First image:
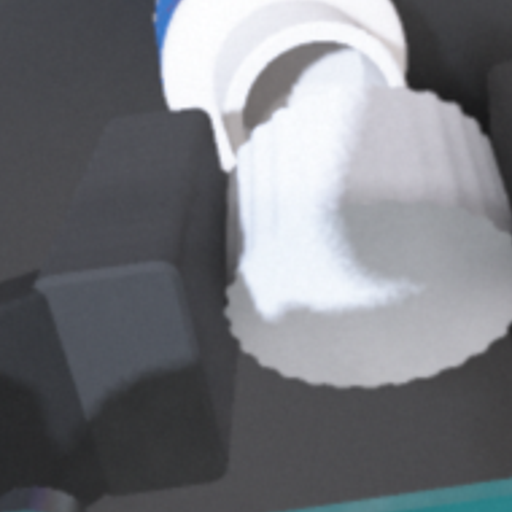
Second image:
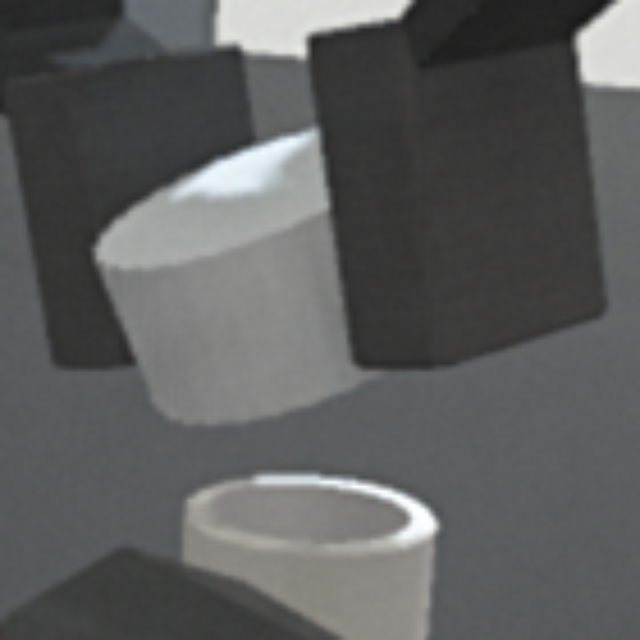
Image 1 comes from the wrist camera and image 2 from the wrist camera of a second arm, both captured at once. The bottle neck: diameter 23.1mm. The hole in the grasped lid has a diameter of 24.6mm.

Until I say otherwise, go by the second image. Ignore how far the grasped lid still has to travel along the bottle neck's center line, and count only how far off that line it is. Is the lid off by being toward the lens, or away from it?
Toward the lens, 2.6 mm.
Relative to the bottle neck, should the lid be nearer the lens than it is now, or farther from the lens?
Farther
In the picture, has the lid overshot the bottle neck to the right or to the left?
It has overshot to the left.
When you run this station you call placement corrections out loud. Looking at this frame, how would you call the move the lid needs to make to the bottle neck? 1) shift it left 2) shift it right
2
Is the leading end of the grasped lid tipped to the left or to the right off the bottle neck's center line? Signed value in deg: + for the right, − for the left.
22.9
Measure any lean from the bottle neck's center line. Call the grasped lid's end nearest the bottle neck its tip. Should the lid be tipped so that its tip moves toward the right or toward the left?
Its tip should move toward the left.
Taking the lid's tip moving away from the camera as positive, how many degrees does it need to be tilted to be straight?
-8.3°
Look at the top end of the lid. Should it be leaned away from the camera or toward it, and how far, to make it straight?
Away from the camera, 8.3 degrees
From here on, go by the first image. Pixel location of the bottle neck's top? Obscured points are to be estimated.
(319, 114)
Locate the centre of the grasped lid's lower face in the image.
(362, 186)
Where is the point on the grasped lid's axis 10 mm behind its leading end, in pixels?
(373, 262)
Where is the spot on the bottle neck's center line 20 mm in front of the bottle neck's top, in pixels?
(362, 179)
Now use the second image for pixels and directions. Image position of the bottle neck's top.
(310, 511)
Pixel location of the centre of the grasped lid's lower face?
(305, 347)
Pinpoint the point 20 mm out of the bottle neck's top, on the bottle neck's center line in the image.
(324, 295)
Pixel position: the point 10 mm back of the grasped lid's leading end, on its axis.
(266, 243)
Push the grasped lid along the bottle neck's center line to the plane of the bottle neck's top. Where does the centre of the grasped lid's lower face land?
(294, 518)
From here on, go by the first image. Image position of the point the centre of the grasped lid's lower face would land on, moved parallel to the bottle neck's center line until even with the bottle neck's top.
(329, 134)
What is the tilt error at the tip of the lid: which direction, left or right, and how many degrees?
Right, 7.9°
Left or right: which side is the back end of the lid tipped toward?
Left
